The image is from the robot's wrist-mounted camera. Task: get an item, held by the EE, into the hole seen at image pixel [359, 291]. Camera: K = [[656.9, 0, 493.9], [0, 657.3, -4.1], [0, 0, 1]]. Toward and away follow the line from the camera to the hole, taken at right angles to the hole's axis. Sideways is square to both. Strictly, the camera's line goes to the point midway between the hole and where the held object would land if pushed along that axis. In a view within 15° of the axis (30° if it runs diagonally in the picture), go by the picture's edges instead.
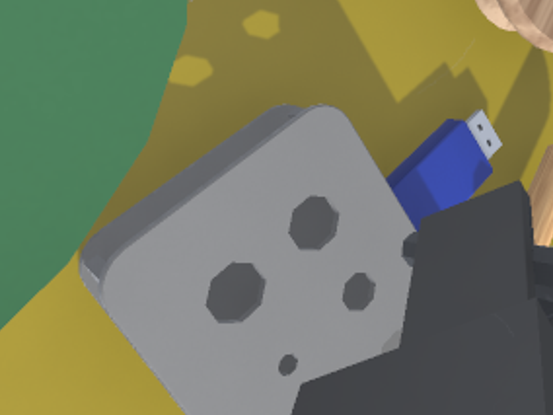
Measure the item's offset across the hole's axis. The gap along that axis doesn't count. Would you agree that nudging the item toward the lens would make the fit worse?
No
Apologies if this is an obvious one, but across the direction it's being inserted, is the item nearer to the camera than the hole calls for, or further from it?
further
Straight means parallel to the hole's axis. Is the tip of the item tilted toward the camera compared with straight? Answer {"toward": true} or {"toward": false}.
{"toward": false}
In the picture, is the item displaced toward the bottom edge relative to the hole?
No
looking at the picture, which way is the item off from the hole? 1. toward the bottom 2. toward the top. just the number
2
